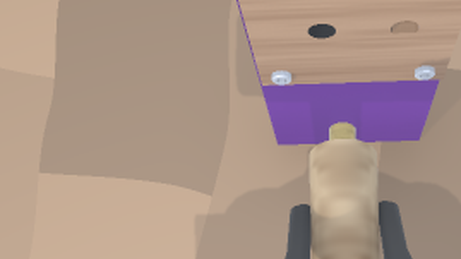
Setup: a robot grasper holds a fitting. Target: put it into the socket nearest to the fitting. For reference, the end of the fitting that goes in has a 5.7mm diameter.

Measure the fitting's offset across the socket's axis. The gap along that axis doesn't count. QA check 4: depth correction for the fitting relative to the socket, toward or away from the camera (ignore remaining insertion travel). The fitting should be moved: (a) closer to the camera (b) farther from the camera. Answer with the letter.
a

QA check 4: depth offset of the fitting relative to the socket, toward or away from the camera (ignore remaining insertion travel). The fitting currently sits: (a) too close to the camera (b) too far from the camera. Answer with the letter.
b

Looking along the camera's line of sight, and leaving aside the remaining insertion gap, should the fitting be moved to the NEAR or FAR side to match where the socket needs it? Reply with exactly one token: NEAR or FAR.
NEAR

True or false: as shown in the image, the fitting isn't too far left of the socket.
True

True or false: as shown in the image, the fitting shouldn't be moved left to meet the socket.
False

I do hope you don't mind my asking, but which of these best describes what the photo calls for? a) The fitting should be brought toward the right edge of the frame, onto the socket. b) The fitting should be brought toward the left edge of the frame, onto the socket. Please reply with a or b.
b

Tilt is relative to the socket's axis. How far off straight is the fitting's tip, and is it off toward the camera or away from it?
11°, away from the camera

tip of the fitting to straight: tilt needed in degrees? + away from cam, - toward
-11°
